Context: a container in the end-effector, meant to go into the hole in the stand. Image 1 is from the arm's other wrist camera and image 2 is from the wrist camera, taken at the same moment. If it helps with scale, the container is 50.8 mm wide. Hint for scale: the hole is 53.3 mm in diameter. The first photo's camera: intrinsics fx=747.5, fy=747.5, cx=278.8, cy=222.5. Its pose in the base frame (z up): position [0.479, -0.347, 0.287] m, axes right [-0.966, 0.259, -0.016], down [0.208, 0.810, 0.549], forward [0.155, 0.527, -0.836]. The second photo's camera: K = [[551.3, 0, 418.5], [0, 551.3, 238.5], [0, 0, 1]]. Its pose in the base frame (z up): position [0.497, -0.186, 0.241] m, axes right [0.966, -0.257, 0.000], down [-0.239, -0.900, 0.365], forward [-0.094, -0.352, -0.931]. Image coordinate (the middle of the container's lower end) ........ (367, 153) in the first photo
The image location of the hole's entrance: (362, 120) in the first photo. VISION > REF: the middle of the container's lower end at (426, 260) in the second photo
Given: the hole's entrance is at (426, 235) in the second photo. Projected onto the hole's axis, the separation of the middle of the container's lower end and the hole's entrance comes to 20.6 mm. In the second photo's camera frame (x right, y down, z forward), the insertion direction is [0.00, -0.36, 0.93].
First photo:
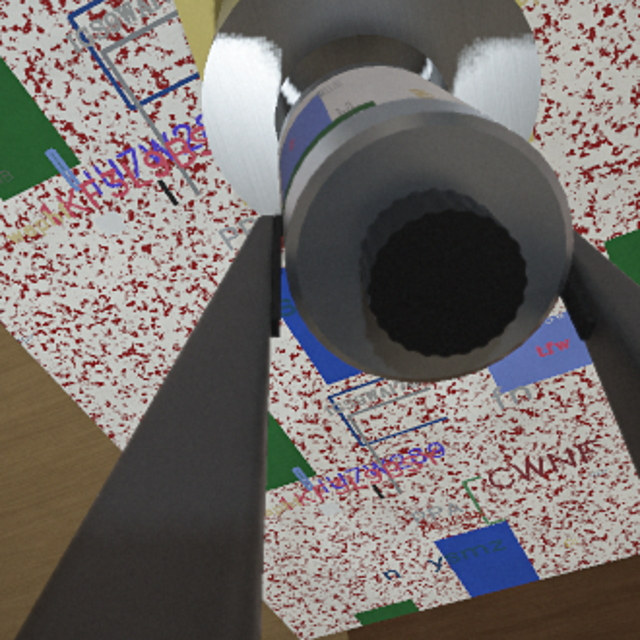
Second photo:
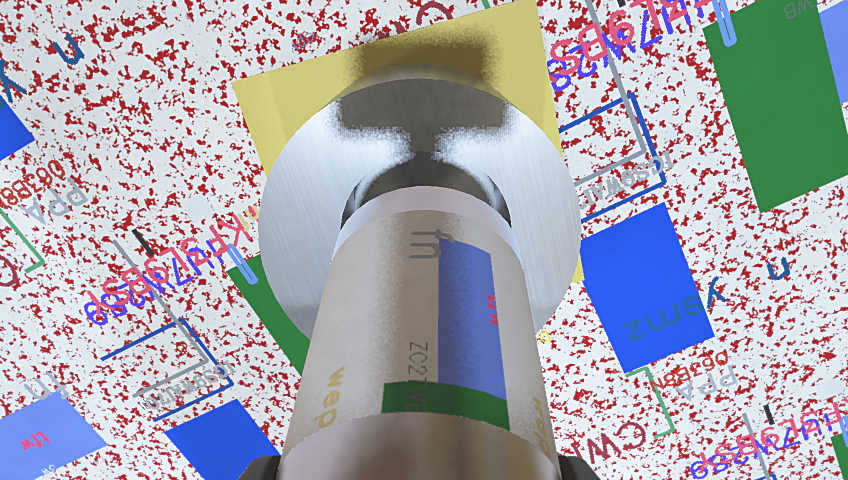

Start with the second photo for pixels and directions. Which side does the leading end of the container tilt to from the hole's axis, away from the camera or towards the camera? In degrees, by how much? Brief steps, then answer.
Leading end at (426, 260)
50 mm back along its center line: (421, 415)
If it were straight, that would be at (430, 365)
The difference has a component of 55.7 px away from the camera
At about 4.19 px/mm, that's 55.7 / 4.19 = 13.3 mm
Its tail end leans asin(13.3 / 50) = 15° that way, so its leading end points towards the camera
Final answer: 15 degrees towards
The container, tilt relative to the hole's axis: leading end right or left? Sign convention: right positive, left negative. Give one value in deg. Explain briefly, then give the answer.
Leading end at (426, 260)
50 mm back along its center line: (421, 415)
If it were straight, that would be at (430, 365)
The difference has a component of 10.7 px left
At about 5.05 px/mm, that's 10.7 / 5.05 = 2.1 mm
Its tail end leans asin(2.1 / 50) = 2° that way, so its leading end points right
Final answer: +2
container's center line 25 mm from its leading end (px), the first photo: (381, 175)
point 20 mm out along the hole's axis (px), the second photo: (426, 261)
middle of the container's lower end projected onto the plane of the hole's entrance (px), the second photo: (426, 234)
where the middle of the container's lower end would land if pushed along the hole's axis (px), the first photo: (362, 121)
